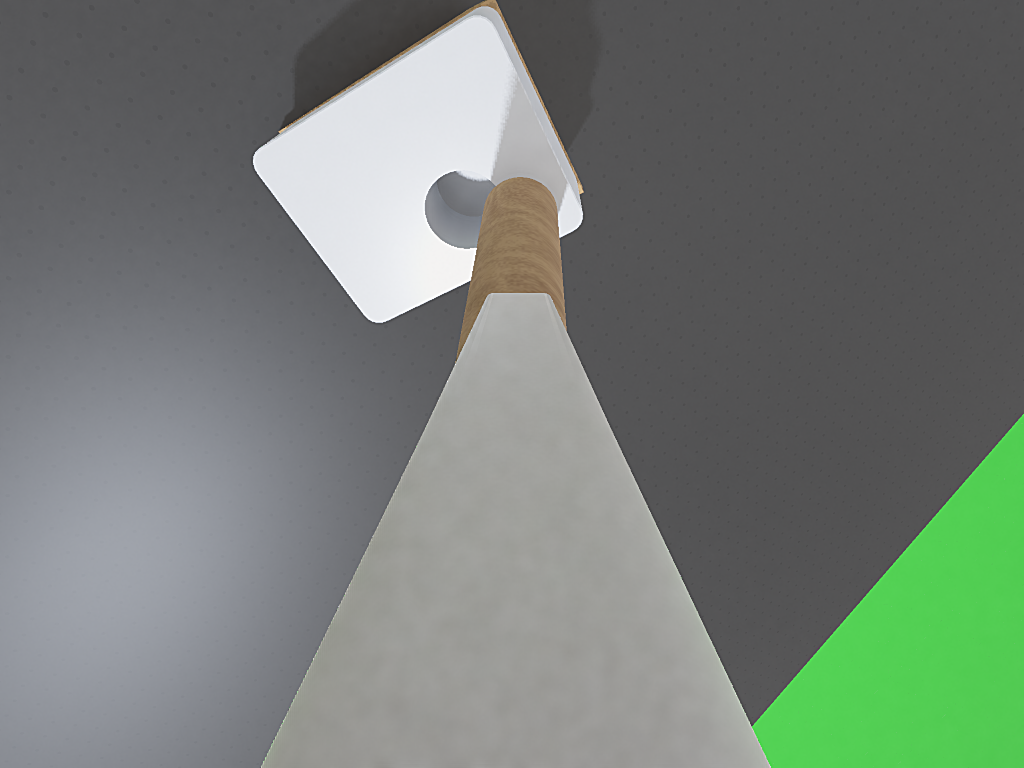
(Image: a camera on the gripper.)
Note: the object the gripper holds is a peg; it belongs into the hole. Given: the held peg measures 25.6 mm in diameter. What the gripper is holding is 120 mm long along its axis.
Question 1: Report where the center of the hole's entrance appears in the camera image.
(464, 211)
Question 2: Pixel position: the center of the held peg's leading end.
(520, 214)
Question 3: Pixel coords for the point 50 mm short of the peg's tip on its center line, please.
(516, 281)
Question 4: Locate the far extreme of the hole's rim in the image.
(459, 248)
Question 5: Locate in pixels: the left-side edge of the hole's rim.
(424, 203)
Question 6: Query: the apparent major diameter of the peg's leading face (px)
74 px
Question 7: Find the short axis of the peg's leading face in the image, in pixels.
71 px
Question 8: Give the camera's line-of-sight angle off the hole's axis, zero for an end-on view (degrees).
21 degrees
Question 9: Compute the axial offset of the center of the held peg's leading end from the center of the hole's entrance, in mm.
0 mm
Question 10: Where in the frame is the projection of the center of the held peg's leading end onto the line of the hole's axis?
(464, 211)
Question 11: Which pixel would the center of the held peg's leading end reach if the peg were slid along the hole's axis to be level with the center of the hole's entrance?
(520, 213)
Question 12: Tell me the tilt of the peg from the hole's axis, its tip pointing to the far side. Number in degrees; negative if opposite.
-1
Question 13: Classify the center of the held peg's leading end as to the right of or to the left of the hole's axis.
right
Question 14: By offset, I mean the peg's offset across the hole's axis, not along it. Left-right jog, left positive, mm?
19 mm
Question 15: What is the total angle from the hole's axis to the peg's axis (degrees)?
1 degree
